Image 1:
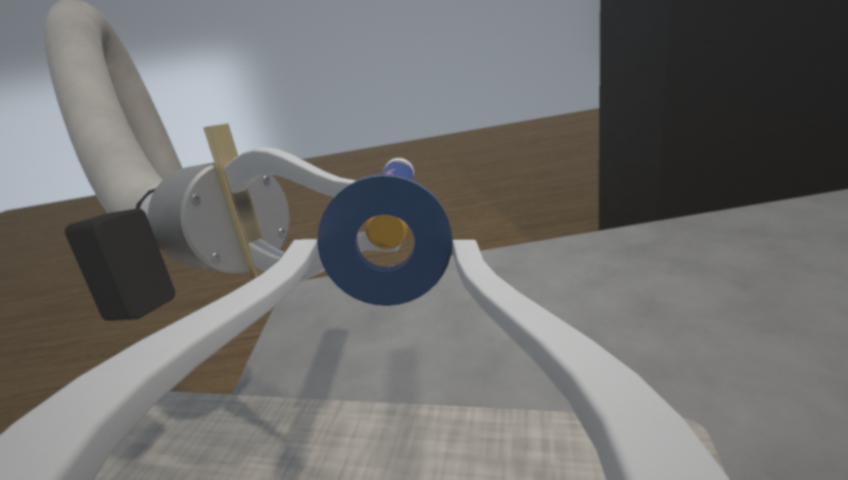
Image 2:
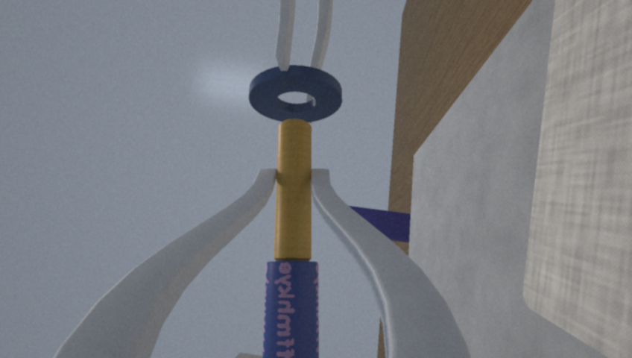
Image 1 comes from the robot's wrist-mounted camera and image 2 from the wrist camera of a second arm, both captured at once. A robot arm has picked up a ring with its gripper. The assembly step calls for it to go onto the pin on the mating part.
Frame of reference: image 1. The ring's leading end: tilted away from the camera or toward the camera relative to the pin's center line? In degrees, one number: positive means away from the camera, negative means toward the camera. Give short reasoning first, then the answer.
If it were straight, the ring would be seen about 17° from end-on
It's seen about 16° from end-on
Its back end leans 17 - 16 = 1° toward the camera, so its leading end points away from the camera
Answer: +1
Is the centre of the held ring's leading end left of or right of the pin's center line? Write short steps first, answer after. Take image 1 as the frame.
Leading end at (386, 239), pin at (386, 230)
Gap along the axis ≈ 12.0 mm
Pushed straight on, it lands at (387, 230)
Its miss has a component of 1.8 px right
Scale that way ≈ 2.74 px/mm
Offset = 1.8 / 2.74 = 0.7 mm
Answer: Right
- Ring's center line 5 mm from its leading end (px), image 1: (385, 243)
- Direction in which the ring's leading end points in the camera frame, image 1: [-0.02, -0.27, 0.96]
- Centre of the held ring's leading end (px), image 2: (295, 102)
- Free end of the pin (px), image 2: (295, 125)
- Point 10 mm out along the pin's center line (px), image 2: (295, 105)
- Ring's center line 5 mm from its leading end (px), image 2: (295, 93)
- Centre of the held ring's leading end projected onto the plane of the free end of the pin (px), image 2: (295, 125)
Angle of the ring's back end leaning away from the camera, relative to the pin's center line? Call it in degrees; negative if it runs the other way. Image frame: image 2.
0
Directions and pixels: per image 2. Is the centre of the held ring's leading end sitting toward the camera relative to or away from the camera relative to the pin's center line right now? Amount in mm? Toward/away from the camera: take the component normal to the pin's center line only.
Away, 0.7 mm
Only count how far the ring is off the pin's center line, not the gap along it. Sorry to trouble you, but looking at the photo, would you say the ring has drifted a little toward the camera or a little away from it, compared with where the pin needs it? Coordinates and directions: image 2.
away
